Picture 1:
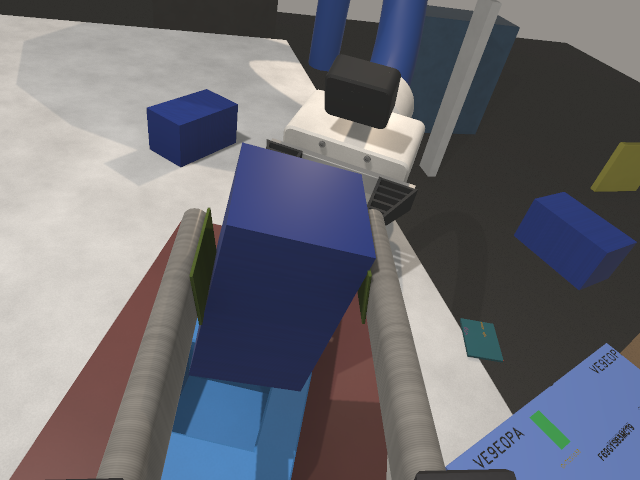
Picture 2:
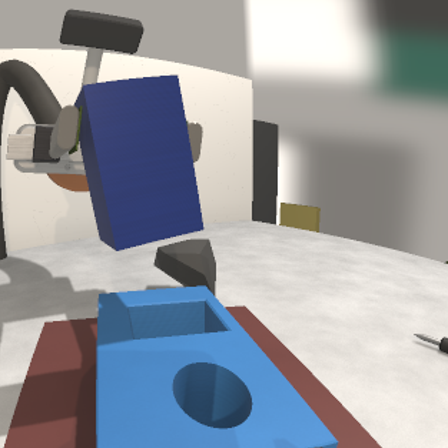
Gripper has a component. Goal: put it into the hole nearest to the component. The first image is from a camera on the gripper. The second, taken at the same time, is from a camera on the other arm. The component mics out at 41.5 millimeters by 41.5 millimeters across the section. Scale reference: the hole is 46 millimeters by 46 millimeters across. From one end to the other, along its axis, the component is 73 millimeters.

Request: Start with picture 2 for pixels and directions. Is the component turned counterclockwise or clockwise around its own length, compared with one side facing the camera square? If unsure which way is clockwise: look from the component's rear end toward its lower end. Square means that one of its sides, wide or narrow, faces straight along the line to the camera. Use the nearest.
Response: counterclockwise
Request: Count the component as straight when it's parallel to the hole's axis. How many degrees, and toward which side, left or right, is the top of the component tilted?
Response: 9 degrees, left
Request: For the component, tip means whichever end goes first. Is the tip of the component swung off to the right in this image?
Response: Yes.
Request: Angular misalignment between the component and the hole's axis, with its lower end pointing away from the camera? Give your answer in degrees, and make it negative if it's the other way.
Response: +1
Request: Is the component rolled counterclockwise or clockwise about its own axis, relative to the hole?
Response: counterclockwise
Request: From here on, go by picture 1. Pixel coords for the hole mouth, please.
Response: (218, 390)
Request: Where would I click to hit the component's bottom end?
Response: (250, 336)
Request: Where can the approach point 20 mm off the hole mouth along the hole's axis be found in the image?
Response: (219, 364)
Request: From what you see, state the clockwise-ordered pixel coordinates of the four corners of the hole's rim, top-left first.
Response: (188, 339), (277, 360), (253, 449), (147, 424)
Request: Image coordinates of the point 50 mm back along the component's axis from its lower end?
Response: (283, 248)
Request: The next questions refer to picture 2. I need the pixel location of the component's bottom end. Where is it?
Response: (147, 234)
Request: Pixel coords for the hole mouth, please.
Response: (174, 316)
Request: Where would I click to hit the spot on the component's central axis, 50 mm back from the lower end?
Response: (128, 135)
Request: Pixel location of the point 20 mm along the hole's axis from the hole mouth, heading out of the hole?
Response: (173, 280)
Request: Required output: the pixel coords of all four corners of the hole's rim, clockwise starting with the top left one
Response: (128, 305), (205, 299), (229, 330), (134, 338)
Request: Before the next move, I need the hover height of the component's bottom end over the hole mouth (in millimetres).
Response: 44 mm
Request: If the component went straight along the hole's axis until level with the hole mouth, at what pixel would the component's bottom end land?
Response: (151, 318)
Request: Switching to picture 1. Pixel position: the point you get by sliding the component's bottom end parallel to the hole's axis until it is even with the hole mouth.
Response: (244, 397)
